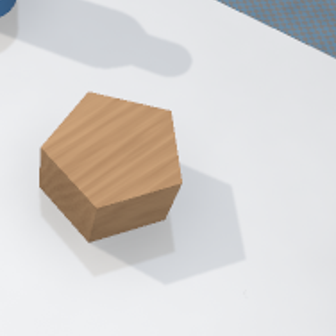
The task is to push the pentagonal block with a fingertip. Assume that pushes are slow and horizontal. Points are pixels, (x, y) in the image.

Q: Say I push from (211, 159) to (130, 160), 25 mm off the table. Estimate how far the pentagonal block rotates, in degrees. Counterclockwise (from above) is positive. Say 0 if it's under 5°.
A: 0
